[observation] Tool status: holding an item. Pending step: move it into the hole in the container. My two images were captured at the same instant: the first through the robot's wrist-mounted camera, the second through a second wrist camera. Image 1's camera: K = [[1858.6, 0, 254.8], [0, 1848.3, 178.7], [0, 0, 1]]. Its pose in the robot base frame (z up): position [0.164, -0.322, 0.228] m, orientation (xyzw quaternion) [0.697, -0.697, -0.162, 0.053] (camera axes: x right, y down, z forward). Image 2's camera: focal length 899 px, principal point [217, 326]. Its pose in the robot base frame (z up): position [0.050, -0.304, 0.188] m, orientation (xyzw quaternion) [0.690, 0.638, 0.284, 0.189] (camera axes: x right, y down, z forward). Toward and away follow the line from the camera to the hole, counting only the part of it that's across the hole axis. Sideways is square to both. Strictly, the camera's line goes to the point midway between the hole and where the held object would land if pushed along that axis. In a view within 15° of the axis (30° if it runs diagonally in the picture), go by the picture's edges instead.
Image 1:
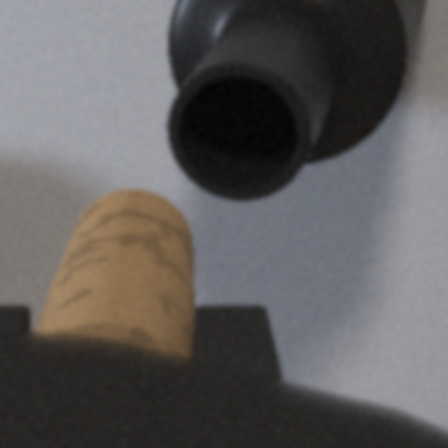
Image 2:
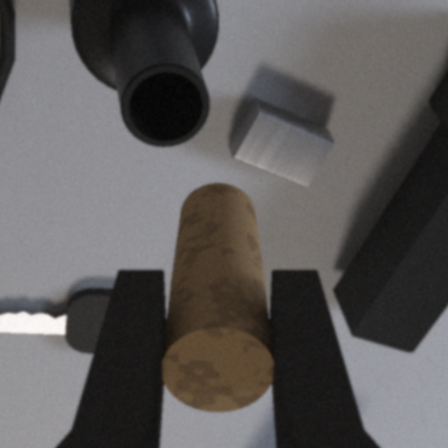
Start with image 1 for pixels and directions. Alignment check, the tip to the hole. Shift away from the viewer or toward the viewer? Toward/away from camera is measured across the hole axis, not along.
toward
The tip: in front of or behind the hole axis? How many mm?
behind, 1.8 mm
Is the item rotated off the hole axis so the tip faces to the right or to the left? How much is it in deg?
left, 8 degrees
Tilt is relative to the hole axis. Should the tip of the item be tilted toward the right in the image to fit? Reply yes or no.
yes
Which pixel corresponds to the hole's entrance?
[238, 133]
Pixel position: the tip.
[133, 245]
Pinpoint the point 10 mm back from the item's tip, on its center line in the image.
[125, 290]
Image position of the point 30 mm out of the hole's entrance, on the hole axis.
[179, 232]
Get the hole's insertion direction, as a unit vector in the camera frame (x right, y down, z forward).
[0.15, -0.30, 0.94]
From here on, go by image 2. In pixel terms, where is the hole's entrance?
[165, 107]
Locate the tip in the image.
[217, 215]
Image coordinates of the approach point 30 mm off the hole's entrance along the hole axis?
[190, 206]
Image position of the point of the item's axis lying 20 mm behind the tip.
[217, 309]
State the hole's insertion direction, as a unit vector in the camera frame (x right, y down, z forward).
[-0.15, -0.62, 0.77]
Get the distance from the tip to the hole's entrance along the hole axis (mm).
33.2 mm
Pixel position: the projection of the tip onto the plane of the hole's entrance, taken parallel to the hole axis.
[186, 105]
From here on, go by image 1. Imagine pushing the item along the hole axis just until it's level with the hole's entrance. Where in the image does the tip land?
[205, 133]
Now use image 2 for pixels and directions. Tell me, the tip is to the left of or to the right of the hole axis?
right
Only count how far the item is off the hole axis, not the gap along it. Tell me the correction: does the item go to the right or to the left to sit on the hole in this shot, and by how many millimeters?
To the left, 3.2 millimeters
